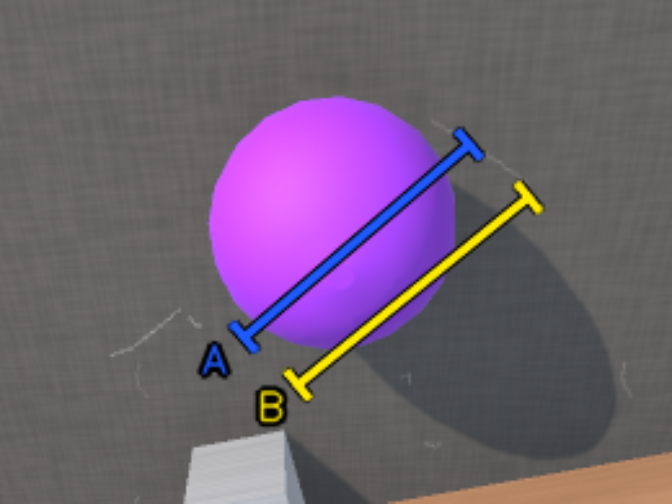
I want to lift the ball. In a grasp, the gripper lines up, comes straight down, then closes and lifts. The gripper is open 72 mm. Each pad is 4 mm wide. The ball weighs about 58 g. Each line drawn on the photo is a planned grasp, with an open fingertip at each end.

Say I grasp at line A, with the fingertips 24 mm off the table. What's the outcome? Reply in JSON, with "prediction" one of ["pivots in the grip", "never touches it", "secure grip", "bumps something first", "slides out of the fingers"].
{"prediction": "secure grip"}
